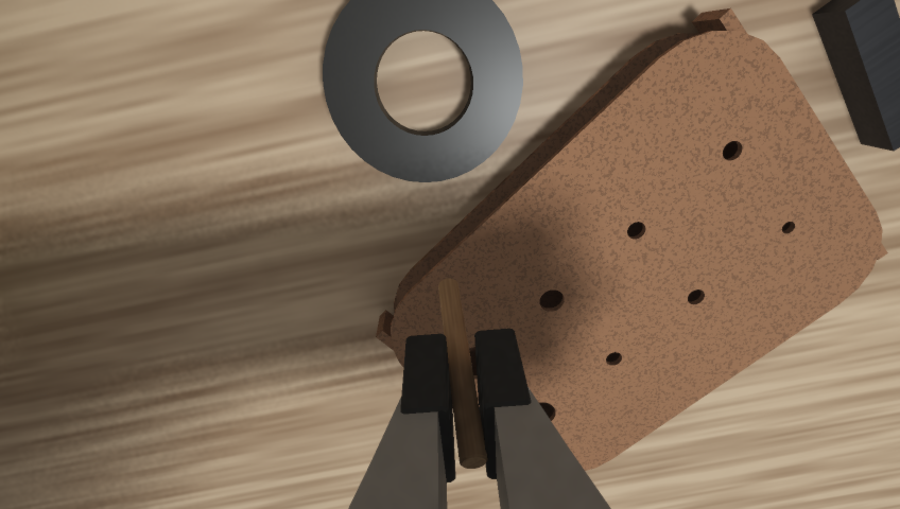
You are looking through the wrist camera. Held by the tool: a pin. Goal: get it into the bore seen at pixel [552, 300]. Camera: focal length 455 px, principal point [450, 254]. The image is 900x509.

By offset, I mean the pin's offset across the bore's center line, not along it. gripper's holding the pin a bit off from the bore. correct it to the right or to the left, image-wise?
to the right
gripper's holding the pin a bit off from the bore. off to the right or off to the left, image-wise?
to the left
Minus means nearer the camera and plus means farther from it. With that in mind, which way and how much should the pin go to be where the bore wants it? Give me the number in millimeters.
+17.8 mm
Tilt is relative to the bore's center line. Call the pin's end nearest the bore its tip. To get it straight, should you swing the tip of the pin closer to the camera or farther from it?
farther
